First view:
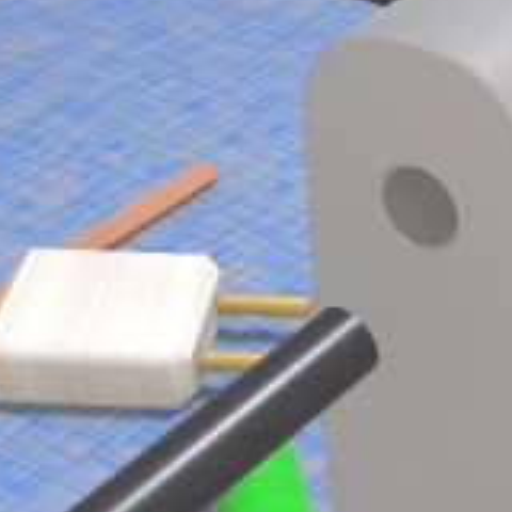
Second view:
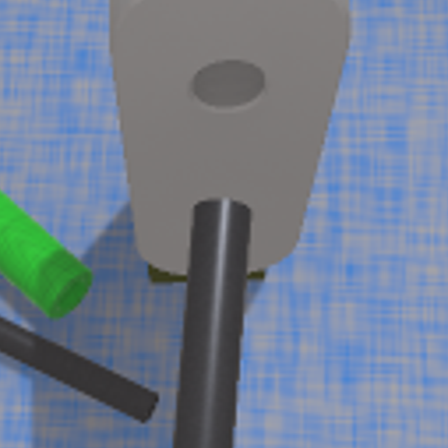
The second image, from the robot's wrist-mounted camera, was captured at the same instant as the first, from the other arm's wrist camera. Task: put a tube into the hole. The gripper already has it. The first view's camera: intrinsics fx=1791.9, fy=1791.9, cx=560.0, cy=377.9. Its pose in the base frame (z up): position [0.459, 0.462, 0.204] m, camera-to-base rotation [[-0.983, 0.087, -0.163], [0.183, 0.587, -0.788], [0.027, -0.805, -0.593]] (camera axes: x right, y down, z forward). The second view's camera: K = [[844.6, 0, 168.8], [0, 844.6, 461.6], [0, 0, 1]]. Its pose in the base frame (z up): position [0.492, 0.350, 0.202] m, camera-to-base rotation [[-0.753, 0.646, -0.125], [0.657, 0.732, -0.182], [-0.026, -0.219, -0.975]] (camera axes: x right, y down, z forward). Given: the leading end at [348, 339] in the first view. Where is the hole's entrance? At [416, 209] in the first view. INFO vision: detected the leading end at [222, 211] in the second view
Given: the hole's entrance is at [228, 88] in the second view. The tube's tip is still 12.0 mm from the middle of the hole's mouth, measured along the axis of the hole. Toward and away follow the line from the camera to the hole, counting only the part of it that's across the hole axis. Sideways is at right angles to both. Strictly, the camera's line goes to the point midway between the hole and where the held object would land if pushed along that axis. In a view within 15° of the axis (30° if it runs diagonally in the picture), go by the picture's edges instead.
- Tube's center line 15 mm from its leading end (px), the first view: [250, 419]
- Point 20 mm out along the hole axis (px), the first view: [305, 299]
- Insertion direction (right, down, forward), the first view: [0.49, -0.51, 0.71]
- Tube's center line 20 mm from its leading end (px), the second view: [210, 352]
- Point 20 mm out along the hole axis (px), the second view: [234, 229]
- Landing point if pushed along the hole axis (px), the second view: [219, 134]
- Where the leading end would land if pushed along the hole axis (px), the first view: [411, 285]

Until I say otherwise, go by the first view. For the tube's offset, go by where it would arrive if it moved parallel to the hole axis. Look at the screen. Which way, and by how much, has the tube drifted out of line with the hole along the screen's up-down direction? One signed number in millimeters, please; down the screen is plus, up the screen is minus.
+5.9 mm

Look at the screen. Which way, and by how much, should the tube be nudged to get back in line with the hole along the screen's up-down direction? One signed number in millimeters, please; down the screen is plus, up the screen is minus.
-5.9 mm

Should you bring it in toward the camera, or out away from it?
In toward the camera

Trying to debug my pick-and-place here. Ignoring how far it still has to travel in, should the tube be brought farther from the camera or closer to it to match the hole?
Closer

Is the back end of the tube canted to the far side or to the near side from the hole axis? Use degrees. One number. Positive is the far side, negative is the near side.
+8

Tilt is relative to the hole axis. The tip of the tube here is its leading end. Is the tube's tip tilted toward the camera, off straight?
Yes.

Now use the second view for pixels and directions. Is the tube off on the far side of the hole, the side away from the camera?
Yes

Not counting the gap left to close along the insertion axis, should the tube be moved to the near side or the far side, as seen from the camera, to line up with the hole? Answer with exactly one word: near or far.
near
